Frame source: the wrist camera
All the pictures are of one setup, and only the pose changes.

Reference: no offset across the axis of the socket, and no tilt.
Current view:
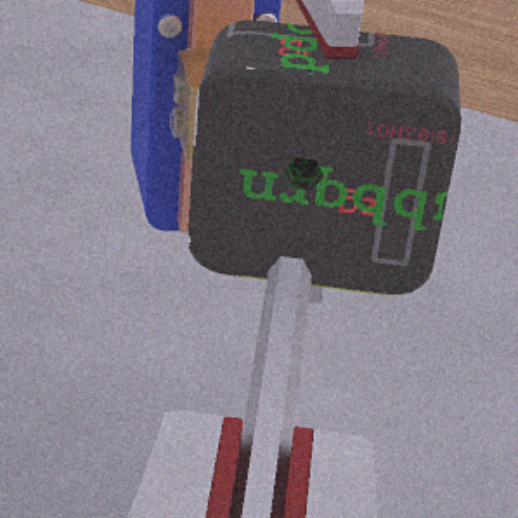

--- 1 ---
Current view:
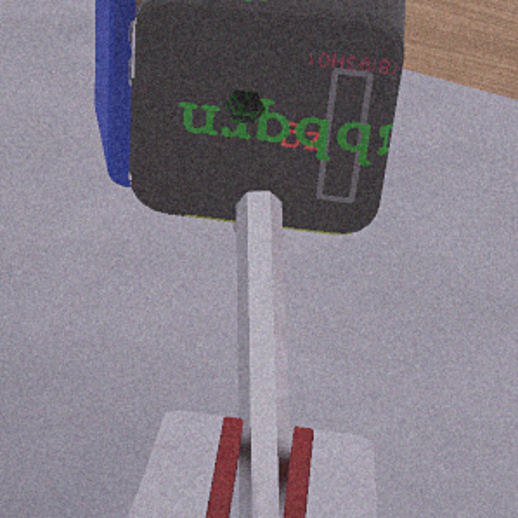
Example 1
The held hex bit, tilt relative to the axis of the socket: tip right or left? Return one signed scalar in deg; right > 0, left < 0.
-10
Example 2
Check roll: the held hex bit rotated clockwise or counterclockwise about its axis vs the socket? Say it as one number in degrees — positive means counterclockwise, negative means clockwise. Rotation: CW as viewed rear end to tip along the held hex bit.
5
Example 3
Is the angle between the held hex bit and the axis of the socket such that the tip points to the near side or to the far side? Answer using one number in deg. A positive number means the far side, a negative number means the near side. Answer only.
-19
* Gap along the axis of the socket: 25.5 mm

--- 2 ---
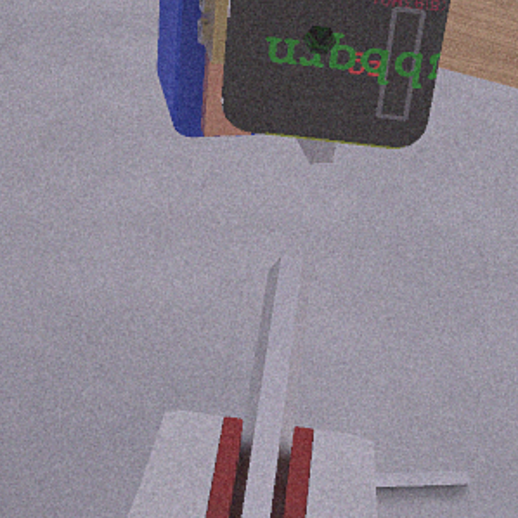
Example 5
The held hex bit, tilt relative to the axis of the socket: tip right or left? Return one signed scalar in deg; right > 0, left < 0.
0
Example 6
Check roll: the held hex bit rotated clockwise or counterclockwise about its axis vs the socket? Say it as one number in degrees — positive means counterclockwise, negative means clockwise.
0
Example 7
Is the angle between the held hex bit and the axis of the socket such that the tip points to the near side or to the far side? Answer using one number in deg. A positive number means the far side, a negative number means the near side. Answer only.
0
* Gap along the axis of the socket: 68.3 mm

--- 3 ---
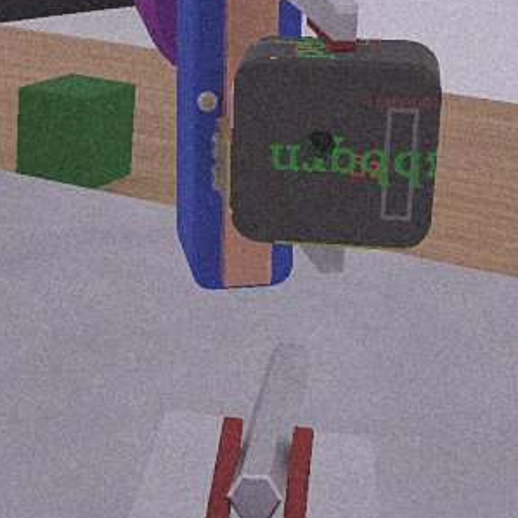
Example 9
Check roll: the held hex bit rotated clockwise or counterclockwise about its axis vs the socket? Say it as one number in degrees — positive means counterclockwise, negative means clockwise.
2
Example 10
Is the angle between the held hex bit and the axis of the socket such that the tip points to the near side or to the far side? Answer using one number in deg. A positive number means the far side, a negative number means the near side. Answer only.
11
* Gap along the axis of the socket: 69.9 mm

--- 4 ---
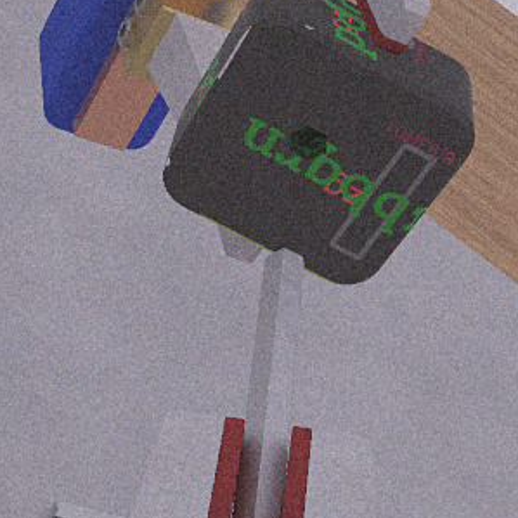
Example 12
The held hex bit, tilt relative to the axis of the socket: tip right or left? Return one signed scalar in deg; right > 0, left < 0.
-1
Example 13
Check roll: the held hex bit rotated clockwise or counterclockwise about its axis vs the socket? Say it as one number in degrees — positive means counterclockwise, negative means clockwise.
1
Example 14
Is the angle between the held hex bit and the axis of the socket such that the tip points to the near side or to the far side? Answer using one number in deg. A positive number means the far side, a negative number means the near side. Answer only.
-2
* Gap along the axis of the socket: 28.0 mm

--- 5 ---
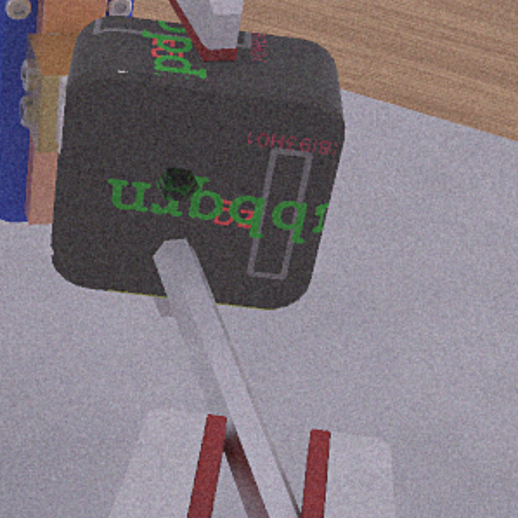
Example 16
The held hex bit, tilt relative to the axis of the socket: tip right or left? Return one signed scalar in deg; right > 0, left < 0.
-16
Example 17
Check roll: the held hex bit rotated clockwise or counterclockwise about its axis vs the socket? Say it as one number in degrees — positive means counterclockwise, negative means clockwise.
5
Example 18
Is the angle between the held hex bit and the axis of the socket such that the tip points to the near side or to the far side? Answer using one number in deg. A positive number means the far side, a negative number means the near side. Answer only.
-3
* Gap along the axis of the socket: 12.3 mm

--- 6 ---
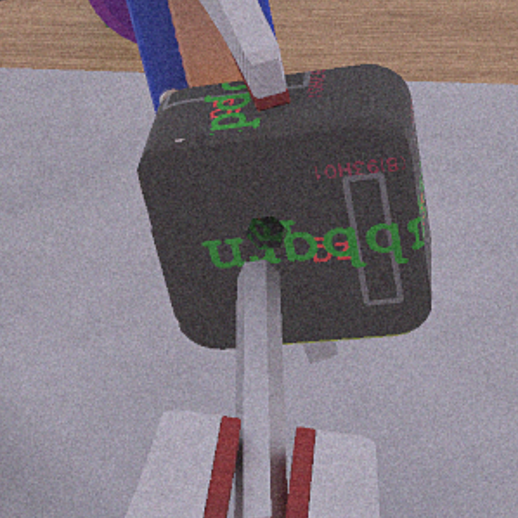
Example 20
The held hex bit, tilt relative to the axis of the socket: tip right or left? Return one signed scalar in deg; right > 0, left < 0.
-6
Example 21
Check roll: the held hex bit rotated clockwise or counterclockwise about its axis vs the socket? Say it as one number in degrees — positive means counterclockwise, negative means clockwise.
0
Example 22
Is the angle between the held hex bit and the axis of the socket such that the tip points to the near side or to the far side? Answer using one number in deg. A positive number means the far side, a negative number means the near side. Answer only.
2
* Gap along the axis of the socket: 11.7 mm

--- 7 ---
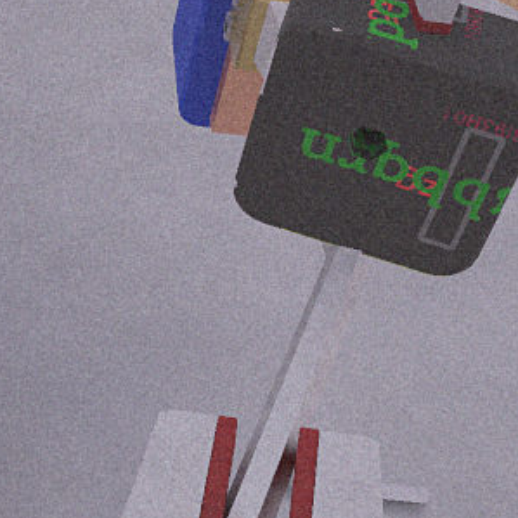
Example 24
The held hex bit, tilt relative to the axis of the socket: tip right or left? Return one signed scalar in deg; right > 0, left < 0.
6
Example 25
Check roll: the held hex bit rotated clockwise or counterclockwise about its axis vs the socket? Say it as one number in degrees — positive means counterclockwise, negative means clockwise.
10
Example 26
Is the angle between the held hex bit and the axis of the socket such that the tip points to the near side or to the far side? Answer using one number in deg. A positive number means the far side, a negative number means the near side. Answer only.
1
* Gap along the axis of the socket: 22.1 mm
